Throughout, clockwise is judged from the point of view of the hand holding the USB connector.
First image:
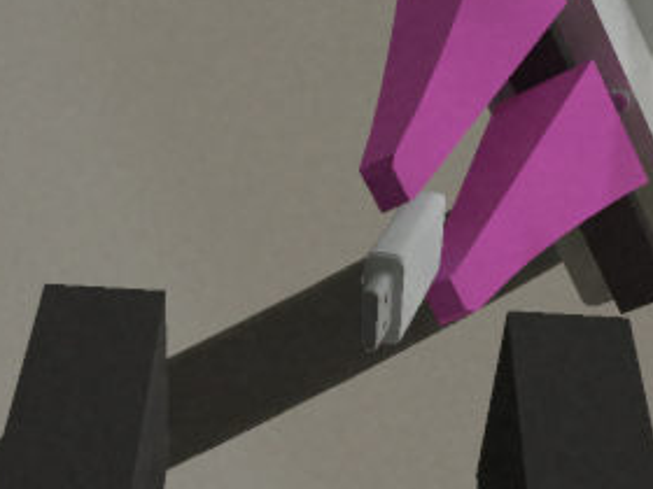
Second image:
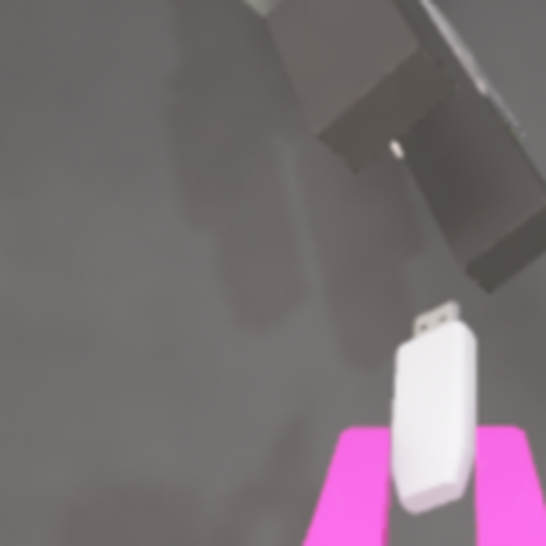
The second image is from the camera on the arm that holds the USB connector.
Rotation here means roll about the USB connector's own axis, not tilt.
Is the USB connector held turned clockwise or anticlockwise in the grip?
anticlockwise
